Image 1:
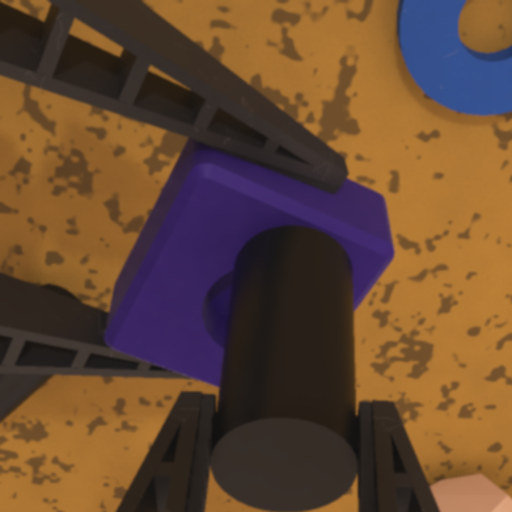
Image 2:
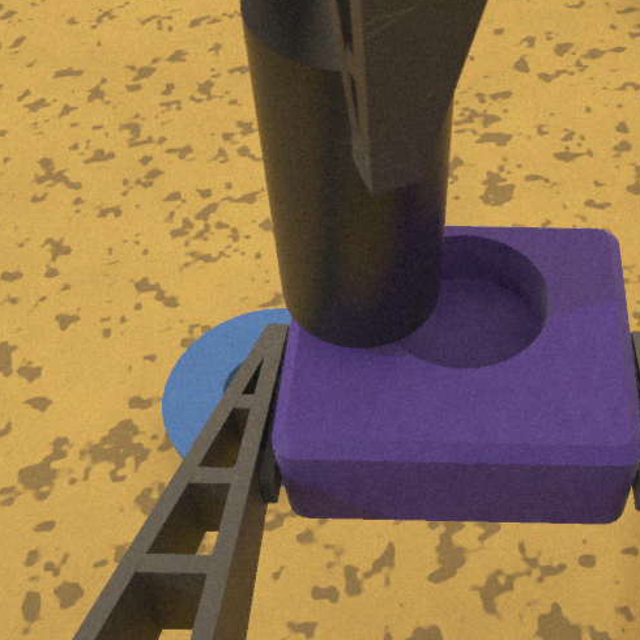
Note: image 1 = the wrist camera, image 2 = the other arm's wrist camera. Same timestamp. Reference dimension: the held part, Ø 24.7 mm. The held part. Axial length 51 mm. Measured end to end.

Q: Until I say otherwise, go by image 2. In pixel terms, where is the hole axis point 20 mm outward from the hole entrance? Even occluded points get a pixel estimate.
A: [465, 210]
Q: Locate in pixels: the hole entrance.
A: [463, 298]
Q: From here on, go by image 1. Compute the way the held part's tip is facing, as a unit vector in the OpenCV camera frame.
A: [0.03, -0.69, 0.72]
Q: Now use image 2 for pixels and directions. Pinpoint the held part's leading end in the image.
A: [361, 283]
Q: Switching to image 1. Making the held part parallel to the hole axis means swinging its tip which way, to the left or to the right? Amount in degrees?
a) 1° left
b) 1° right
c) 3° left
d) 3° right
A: c
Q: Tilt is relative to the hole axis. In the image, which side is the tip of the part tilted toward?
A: Right
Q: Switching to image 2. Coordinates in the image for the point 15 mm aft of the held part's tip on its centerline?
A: [359, 218]
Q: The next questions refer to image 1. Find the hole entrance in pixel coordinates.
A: [265, 314]
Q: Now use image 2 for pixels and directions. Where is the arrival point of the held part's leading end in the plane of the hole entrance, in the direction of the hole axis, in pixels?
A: [364, 304]
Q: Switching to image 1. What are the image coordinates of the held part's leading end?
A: [293, 274]
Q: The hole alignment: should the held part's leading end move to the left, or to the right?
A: left
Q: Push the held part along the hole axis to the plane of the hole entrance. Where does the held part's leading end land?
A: [292, 259]
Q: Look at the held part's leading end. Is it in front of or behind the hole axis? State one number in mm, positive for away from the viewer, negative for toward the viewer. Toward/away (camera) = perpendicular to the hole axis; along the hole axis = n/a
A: -14.9
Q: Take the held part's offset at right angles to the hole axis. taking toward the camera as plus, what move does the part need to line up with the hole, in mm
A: -14.9 mm
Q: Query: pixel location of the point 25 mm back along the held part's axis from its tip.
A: [289, 358]
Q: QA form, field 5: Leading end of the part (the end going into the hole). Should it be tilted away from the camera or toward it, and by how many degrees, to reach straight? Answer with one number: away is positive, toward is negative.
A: 2°
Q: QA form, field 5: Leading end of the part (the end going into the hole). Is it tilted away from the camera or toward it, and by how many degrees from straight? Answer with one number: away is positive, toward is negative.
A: -2°
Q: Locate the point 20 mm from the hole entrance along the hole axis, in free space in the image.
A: [265, 376]
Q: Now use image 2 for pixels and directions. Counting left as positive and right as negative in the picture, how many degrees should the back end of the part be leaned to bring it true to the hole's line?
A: 3°
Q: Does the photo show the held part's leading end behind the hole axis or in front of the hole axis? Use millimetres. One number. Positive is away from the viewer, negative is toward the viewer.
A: -0.4
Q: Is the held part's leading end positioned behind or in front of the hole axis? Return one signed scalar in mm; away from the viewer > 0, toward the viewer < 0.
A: -0.4
